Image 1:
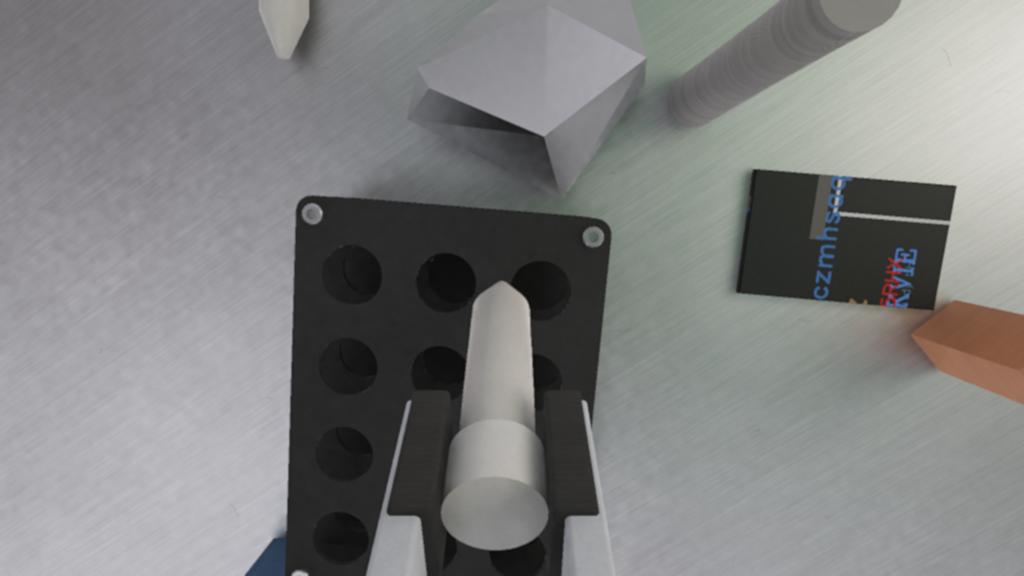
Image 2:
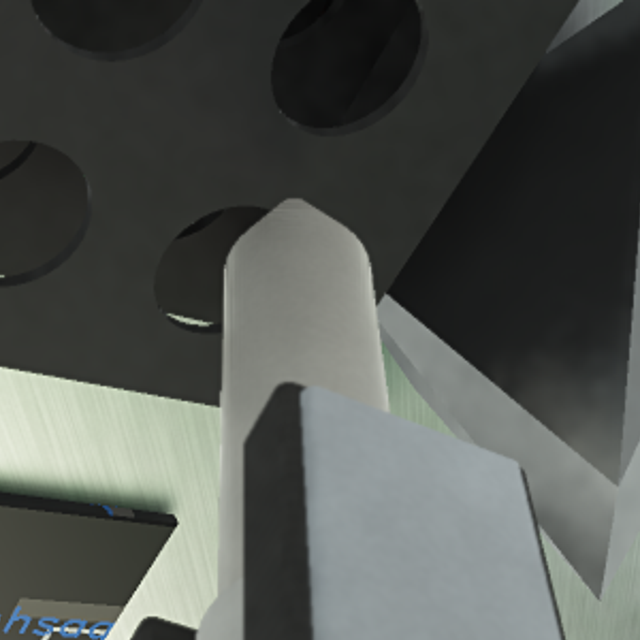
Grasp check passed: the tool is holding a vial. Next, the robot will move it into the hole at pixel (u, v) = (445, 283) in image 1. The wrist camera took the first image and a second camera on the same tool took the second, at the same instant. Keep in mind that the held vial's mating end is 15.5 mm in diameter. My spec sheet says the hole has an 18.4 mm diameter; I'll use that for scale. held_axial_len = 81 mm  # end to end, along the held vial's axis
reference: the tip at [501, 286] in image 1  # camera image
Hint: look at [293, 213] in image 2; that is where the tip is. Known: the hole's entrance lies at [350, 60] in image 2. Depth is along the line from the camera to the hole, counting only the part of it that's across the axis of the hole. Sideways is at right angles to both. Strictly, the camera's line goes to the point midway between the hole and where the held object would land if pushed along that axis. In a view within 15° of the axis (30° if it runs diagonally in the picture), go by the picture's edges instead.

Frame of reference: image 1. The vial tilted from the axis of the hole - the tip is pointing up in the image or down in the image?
up
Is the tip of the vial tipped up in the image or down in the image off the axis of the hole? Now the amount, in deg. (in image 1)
up, 22°
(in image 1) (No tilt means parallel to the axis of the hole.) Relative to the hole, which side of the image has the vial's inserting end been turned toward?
Left
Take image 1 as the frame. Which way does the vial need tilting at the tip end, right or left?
Right
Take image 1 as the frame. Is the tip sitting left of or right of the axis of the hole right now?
right
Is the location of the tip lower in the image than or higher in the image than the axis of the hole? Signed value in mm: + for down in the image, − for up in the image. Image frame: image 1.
0
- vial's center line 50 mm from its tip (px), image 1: [498, 398]
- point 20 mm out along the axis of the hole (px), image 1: [434, 292]
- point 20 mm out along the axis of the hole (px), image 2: [431, 161]
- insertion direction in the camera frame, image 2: [-0.35, -0.70, 0.62]
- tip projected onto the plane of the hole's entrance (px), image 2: [280, 193]
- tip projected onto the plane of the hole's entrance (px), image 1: [502, 285]
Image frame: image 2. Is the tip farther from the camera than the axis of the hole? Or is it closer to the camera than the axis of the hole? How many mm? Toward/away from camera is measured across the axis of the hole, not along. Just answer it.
farther, 9 mm
